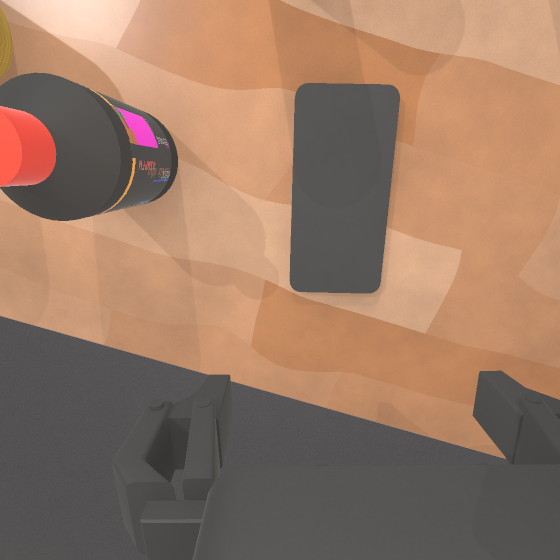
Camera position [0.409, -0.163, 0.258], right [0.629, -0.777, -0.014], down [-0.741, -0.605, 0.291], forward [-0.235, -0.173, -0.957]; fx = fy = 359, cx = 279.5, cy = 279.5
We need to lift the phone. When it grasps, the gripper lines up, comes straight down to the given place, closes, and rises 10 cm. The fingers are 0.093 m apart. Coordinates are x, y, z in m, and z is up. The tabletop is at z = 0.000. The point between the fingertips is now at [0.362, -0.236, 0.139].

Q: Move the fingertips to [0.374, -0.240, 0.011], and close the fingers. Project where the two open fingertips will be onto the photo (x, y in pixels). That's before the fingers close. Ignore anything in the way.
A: [271, 281] and [401, 278]

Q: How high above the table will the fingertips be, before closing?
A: 0.011 m

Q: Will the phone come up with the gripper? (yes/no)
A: no
